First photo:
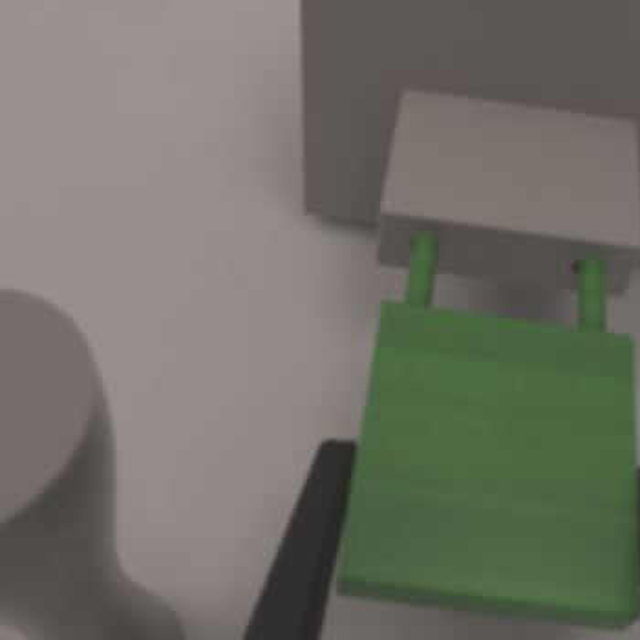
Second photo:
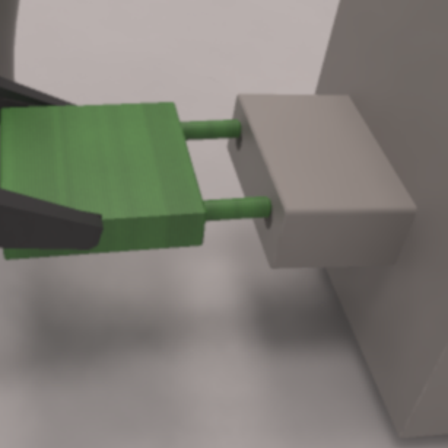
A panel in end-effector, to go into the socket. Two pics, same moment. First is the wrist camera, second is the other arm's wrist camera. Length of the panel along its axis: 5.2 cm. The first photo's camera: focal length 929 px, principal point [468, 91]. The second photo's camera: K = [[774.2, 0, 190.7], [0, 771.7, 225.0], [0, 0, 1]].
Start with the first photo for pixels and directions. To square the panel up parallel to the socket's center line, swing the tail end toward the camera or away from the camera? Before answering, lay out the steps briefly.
Leading end at [509, 248]
50 mm back along its center line: [485, 591]
If it were straight, that would be at [488, 585]
The difference has a component of 7.8 px away from the camera
At about 2.5 px/mm, that's 7.8 / 2.5 = 3.1 mm
Its tail end leans asin(3.1 / 50) = 4° that way, so its leading end points toward the camera
Answer: toward

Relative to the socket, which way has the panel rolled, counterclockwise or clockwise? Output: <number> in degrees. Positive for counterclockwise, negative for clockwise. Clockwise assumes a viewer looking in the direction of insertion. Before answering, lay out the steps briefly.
Across its leading end, its midline runs from [414, 234] to [604, 262]
Matched to the socket, that would run from [414, 235] to [604, 261]
So it's rolled about 1° clockwise
Answer: -1

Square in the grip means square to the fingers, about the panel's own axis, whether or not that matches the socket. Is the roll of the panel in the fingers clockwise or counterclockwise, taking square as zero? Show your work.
Across its leading end, its midline runs from [414, 234] to [604, 262]
Square in the fingers, that would run from [414, 241] to [606, 256]
So it's rolled about 7° clockwise
Answer: clockwise

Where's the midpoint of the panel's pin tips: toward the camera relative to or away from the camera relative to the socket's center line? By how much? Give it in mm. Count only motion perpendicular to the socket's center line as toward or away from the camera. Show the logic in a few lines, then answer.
The first photo: leading end at [509, 248], socket at [506, 257]
The second photo: leading end at [253, 165], socket at [252, 175]
Let g be the gap along the axis, d the offset away from the first photo's camera, and s the offset to the right in the first photo
s ≈ 0.5 mm
In the first photo it looks -1.4 mm out along the axis: 0.83 g + 0.56 d = -1.4
In the second photo it looks -2.2 mm across the axis (down is positive): 0.86 d + 0.52 s = -2.2
Solving: g = 0.2 mm, d = -2.9 mm
Answer: toward, 2.9 mm

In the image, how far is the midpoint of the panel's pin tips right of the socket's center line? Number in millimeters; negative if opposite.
+0.5
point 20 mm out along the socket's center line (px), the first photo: [499, 369]
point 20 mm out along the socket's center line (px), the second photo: [160, 176]
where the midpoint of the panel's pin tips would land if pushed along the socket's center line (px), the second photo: [255, 165]
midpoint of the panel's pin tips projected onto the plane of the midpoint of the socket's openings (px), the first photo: [509, 247]

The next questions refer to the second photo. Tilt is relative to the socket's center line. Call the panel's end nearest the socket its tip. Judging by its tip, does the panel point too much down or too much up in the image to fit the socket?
up

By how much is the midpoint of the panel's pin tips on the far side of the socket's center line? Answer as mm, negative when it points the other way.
-1.9

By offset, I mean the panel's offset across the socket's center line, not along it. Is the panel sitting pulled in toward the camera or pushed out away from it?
Pulled in toward the camera, 1.9 mm.
